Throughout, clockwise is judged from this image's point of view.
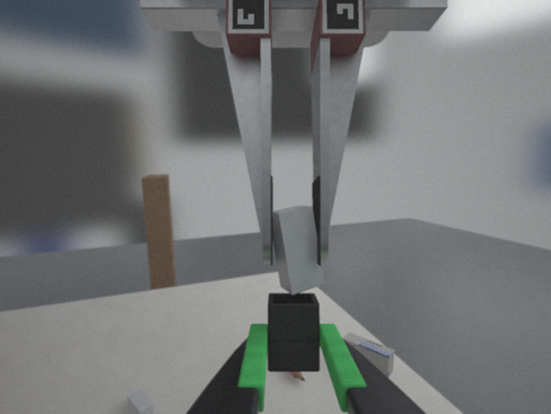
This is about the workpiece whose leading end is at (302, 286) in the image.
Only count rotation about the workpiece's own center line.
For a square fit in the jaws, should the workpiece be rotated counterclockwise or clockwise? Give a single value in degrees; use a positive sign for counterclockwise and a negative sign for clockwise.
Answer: -23

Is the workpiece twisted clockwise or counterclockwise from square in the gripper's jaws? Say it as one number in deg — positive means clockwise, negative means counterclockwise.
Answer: -23
